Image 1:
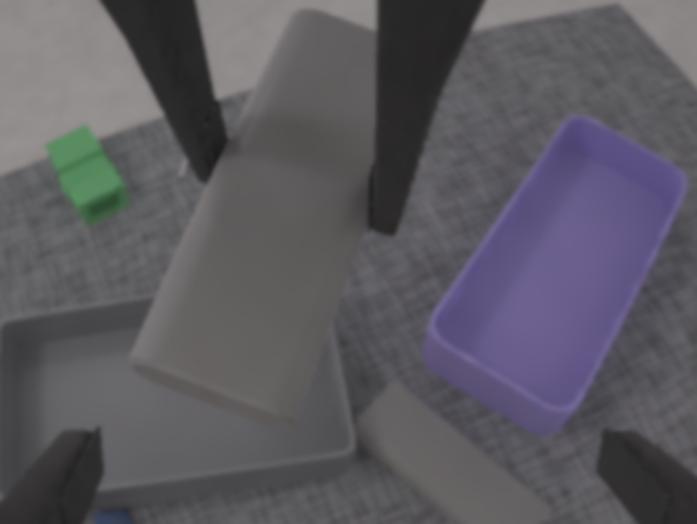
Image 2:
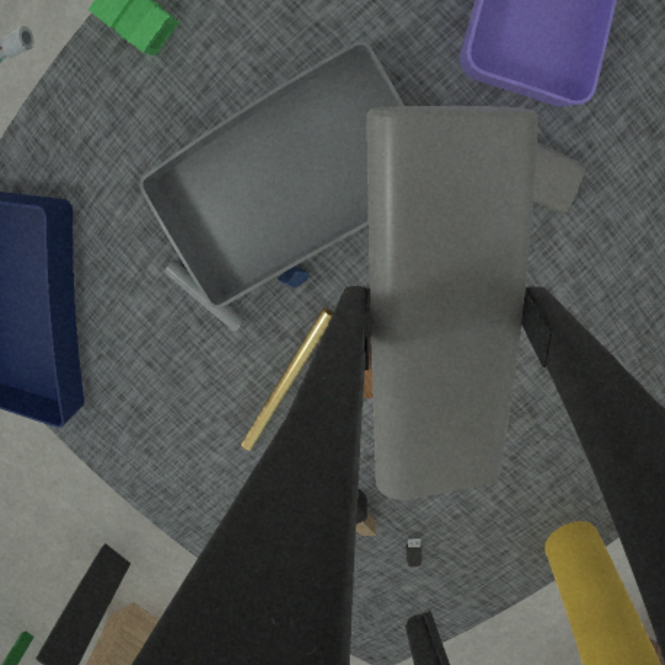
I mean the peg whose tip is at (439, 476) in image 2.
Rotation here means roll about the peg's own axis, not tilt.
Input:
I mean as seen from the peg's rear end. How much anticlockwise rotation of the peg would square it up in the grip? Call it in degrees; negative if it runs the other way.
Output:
-12
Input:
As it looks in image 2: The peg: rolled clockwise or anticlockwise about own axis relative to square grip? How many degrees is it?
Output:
12 deg anticlockwise
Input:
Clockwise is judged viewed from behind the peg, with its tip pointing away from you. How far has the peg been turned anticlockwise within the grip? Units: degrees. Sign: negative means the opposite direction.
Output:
12
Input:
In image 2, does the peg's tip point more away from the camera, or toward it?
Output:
Away
